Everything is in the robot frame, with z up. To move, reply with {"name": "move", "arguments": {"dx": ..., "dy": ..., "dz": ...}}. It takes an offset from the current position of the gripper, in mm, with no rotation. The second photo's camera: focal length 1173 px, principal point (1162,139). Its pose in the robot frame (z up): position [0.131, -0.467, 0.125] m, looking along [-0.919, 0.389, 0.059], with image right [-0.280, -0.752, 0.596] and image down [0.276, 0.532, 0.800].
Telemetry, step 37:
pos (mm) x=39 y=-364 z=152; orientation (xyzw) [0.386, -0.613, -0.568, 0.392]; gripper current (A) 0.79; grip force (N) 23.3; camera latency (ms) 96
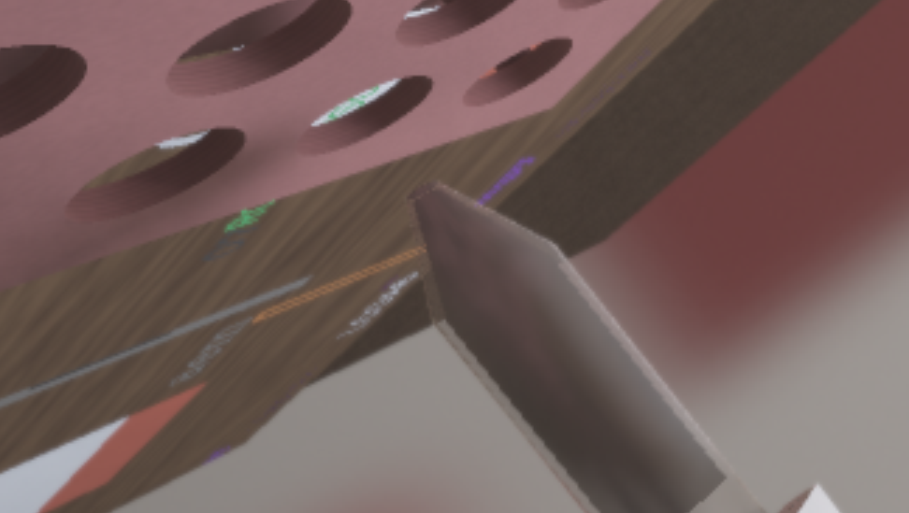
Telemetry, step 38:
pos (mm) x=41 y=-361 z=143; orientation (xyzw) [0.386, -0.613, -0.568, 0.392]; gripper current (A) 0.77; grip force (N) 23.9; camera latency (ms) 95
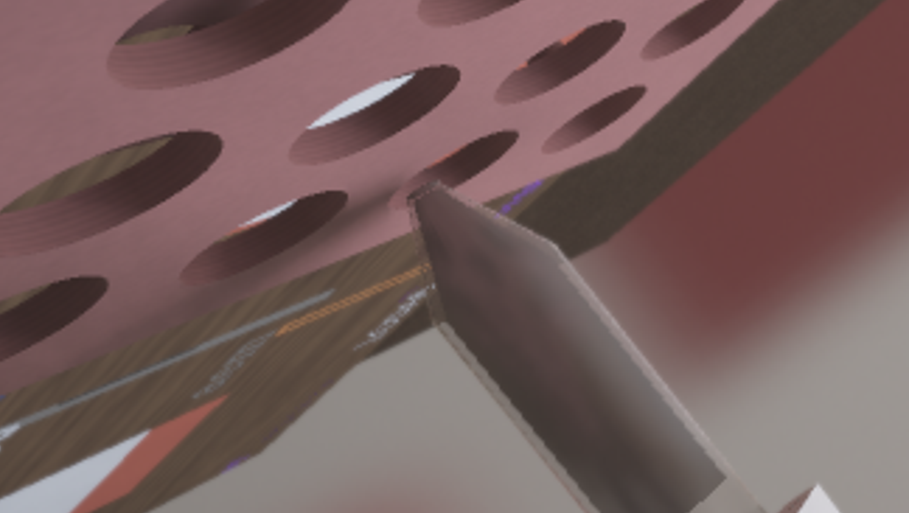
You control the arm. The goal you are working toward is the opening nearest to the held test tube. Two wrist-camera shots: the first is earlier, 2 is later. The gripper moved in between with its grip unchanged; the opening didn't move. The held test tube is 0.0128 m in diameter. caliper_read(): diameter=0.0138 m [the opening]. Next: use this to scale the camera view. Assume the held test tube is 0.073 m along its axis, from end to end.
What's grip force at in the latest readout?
23.9 N
